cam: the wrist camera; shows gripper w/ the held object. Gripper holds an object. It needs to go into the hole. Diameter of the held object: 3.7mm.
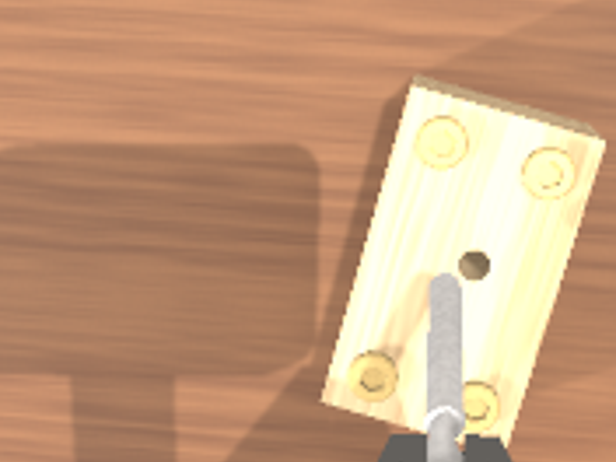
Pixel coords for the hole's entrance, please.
(474, 265)
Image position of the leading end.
(445, 285)
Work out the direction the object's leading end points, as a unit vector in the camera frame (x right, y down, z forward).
[0.07, -0.39, 0.92]
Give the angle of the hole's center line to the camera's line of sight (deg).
14
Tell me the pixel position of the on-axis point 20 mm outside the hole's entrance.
(479, 312)
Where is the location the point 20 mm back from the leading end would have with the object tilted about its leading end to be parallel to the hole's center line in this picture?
(445, 339)
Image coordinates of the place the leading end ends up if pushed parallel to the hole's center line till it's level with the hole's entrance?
(445, 263)
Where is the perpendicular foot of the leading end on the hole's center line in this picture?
(476, 287)
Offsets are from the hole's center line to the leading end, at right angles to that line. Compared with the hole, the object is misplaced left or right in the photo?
Left
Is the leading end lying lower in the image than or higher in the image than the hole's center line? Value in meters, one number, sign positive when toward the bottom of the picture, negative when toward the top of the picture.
-0.0002
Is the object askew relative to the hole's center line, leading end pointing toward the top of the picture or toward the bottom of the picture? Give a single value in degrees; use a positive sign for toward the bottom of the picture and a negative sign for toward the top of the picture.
-12
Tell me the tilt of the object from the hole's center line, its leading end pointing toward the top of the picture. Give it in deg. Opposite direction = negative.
12
